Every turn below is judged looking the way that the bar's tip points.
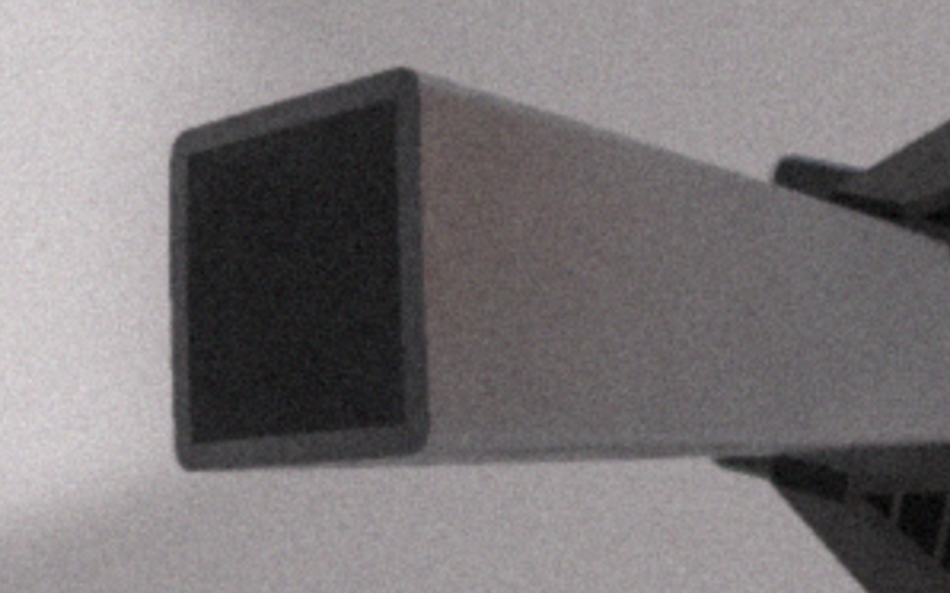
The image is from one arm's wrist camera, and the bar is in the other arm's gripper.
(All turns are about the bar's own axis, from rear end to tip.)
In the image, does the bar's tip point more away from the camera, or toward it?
Toward
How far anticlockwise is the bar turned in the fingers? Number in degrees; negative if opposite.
-17
